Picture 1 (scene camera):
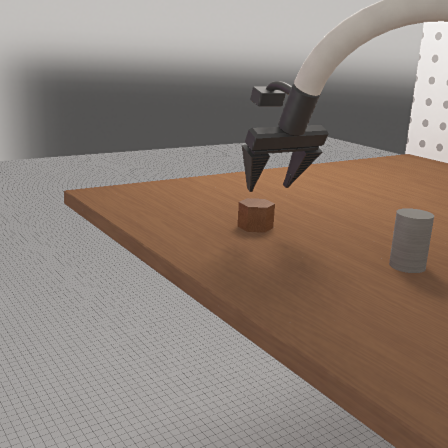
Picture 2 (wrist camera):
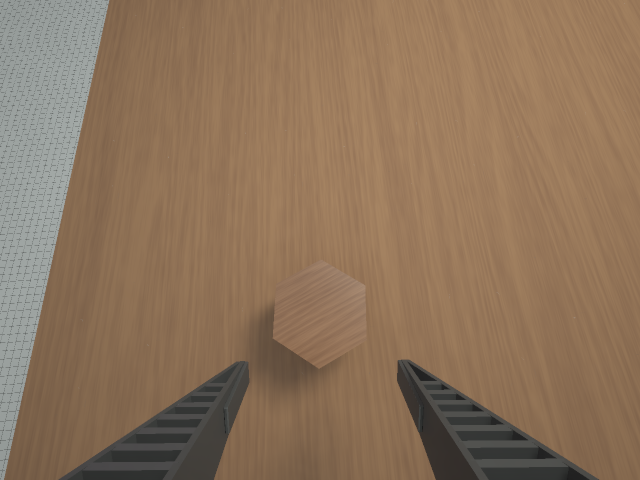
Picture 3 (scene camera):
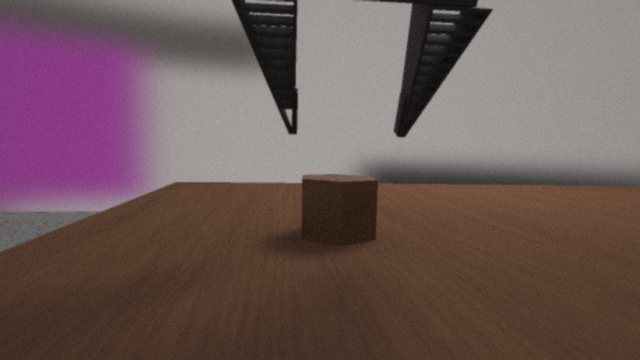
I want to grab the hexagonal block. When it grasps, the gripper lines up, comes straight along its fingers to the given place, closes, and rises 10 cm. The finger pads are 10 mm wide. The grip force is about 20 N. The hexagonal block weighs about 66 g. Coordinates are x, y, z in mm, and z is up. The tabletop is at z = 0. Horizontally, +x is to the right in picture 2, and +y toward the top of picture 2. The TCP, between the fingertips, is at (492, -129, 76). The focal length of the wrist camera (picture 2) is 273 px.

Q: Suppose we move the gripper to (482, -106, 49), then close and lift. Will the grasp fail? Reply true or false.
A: true
